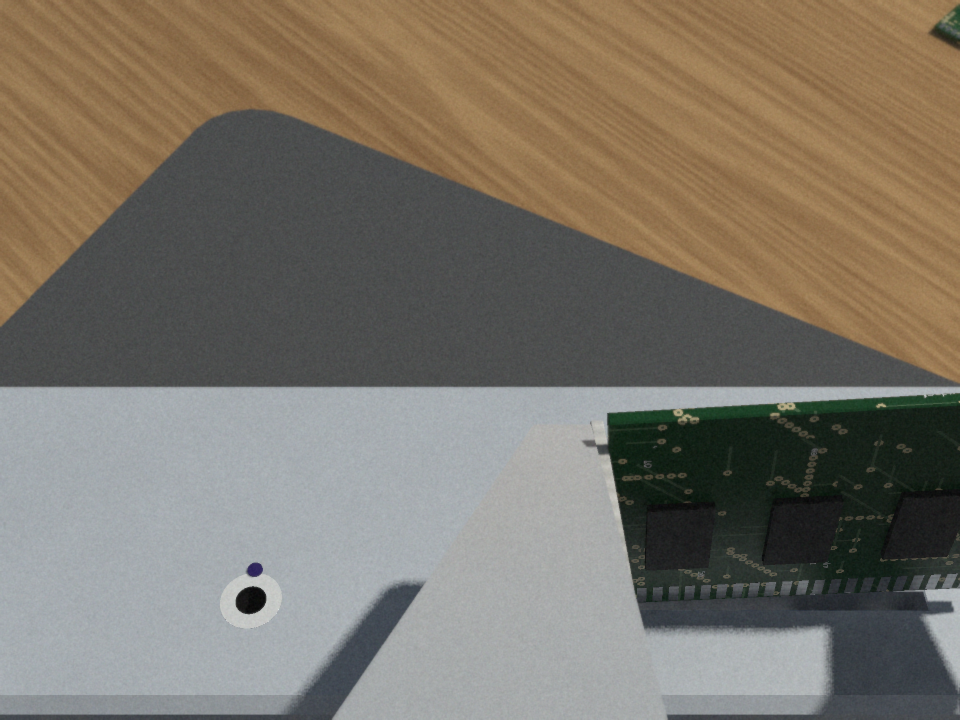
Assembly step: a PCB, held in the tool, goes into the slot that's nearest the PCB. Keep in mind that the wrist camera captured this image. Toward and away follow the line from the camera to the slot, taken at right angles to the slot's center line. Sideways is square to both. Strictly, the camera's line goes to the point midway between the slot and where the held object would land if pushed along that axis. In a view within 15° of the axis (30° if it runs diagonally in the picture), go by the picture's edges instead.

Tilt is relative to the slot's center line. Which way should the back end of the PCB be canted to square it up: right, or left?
It should be canted right.
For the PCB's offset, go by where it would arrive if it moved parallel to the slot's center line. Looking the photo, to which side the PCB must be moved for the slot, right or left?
Left
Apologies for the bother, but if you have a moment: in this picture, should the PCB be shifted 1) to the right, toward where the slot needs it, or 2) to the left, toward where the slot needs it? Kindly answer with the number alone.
2
